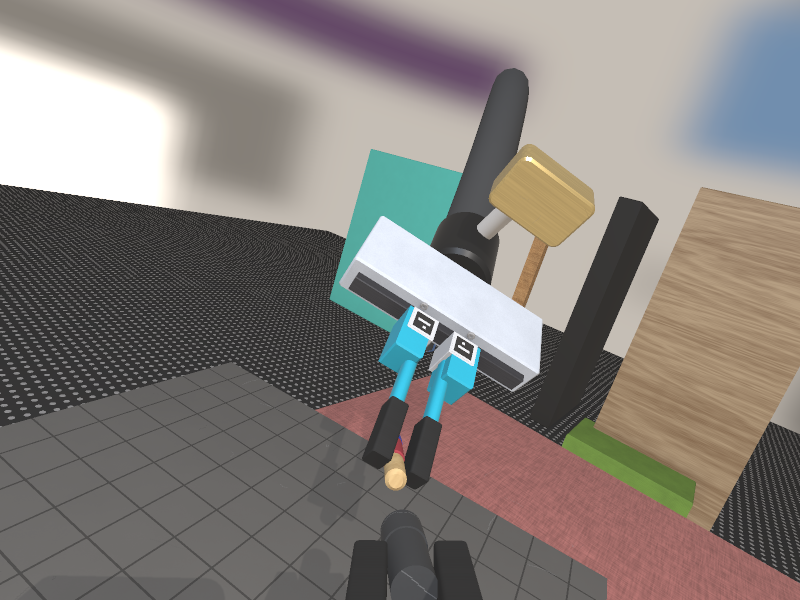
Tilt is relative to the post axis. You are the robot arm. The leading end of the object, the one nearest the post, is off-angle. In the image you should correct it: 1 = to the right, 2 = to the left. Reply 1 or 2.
1
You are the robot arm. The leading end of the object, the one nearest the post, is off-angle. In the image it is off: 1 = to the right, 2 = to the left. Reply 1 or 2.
2
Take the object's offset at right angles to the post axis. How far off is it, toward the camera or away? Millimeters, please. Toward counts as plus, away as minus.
-2 mm
